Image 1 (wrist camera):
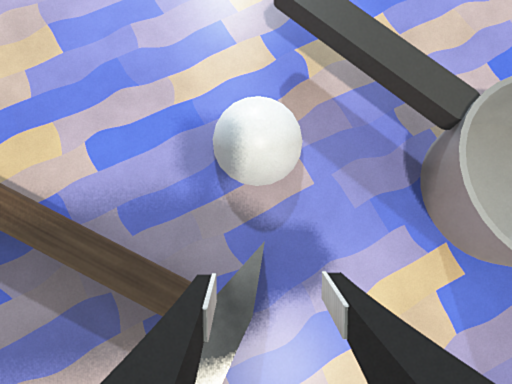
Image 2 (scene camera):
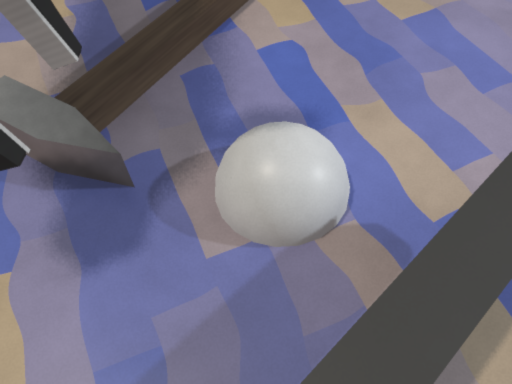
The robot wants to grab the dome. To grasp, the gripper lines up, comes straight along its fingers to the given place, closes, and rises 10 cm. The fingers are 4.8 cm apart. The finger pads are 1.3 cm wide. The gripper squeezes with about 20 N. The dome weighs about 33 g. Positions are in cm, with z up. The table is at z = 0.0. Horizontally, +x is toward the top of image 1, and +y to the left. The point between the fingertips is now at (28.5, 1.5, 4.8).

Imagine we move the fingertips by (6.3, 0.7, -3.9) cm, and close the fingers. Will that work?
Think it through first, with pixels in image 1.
Open fingertips: (214, 176) and (291, 175)
Their height above the table: 1.0 cm
Way in: clear.
The fingers overlap it by 0.8 cm from their tips.
They meet a corner or a slope.
That's too steep for friction to hold.
Answer: No.
